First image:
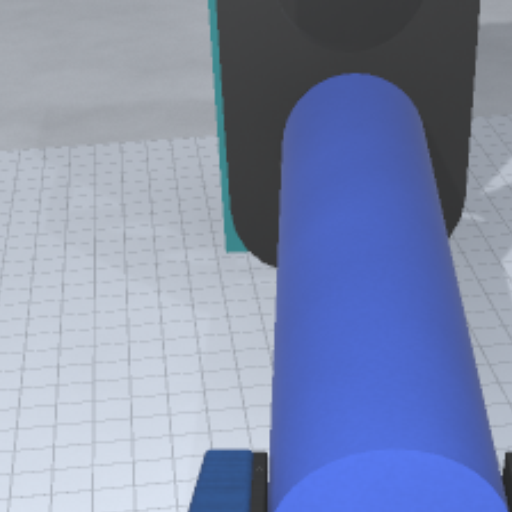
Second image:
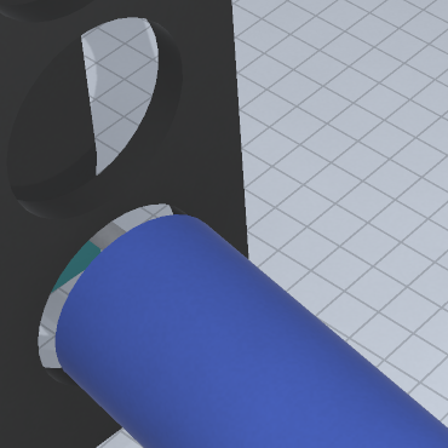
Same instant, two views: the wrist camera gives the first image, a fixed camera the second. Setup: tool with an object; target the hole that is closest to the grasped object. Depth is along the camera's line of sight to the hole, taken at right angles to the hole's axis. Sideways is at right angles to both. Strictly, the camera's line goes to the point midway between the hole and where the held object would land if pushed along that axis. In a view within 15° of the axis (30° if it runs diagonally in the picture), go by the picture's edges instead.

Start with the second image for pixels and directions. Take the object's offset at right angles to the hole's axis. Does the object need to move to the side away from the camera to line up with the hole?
Yes

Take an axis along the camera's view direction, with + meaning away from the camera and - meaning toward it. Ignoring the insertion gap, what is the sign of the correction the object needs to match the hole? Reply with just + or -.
+

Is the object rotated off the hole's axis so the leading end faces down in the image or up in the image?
Up

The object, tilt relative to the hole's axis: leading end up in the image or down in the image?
Up

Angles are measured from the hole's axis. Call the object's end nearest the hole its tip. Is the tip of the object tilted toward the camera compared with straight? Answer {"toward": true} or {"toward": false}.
{"toward": false}

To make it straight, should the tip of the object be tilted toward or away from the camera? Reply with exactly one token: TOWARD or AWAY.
TOWARD
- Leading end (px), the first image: [353, 146]
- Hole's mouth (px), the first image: [350, 148]
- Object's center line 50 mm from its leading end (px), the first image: [362, 251]
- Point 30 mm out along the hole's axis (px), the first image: [367, 205]
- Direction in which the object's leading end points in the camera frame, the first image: [0.00, -0.64, 0.77]
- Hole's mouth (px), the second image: [121, 295]
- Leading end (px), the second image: [139, 300]
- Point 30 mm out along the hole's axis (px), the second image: [258, 399]
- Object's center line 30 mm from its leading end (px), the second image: [266, 414]
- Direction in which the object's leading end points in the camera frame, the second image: [-0.69, -0.50, 0.53]
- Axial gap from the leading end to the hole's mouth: 4 mm
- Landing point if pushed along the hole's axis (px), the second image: [120, 286]
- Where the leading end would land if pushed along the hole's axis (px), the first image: [351, 139]

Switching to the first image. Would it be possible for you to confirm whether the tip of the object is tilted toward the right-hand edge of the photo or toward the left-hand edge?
It is tilted toward the right-hand edge.

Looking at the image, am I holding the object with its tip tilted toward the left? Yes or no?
No
